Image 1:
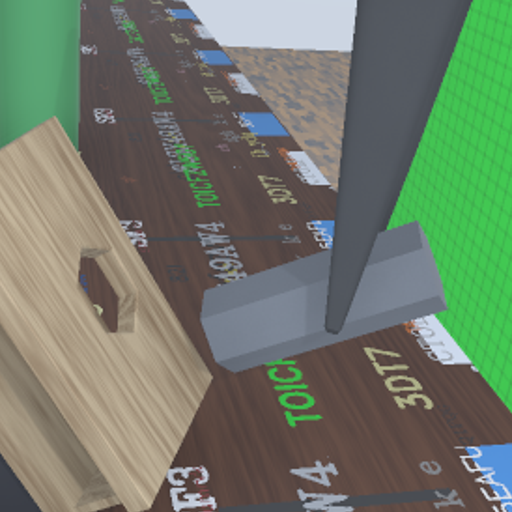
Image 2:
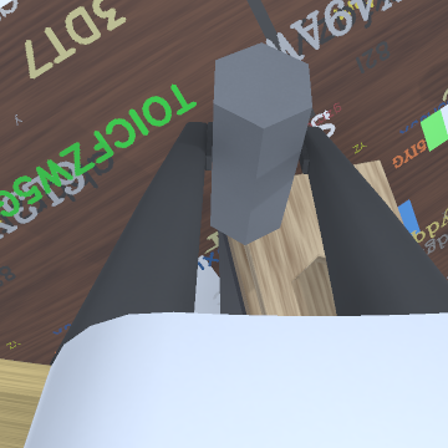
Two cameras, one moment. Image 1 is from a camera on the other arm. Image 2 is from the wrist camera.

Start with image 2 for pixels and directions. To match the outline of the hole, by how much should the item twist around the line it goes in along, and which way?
Anticlockwise, 15.4°.
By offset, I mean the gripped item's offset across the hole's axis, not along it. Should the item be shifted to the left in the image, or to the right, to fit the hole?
It should be shifted to the right.
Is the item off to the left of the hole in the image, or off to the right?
It's off to the left.
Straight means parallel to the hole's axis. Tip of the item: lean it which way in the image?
Left
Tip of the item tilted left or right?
Right
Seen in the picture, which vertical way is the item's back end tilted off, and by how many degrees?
Up, 4.0°
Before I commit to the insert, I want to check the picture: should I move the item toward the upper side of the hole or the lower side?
Move it toward the lower side in the picture.
